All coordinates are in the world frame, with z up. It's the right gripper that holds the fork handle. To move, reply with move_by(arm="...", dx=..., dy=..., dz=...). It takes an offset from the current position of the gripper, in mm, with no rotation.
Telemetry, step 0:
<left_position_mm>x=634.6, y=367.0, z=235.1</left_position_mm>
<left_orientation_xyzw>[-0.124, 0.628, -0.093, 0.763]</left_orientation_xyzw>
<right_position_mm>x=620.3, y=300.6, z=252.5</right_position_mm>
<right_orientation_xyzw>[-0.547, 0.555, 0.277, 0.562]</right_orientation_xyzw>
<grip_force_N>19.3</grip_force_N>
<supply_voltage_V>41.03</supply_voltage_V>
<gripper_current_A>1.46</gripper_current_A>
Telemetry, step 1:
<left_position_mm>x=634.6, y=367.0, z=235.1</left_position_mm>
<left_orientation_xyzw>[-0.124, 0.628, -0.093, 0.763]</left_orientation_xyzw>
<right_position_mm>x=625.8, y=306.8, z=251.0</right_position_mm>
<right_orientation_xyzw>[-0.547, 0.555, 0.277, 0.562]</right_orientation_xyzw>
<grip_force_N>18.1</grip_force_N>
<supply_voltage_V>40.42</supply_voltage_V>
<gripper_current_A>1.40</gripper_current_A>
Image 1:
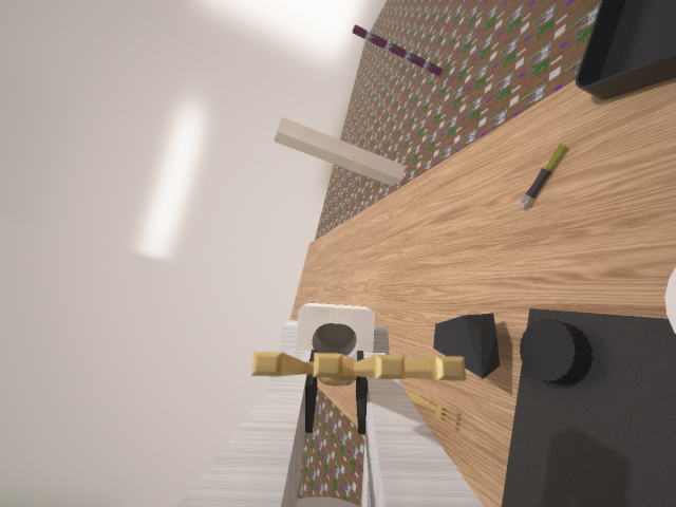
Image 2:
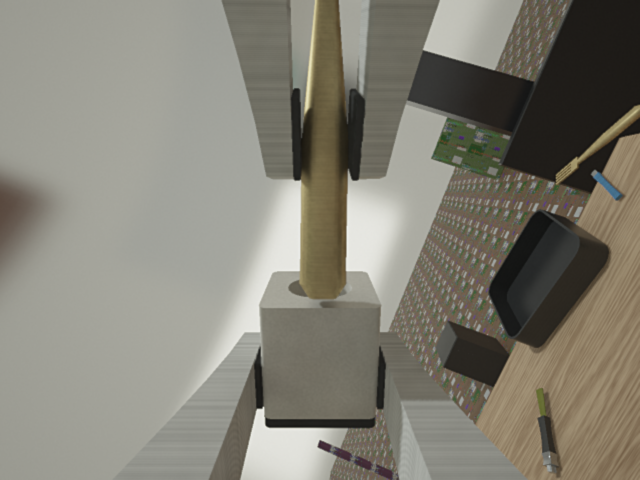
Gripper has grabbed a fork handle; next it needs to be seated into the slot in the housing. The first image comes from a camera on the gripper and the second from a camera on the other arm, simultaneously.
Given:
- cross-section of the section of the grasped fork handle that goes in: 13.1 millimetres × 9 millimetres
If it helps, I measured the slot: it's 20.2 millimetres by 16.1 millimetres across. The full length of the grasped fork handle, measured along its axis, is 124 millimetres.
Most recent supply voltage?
40.42 V
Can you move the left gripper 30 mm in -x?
move_by(arm="left", dx=-30.0, dy=0.0, dz=0.0)
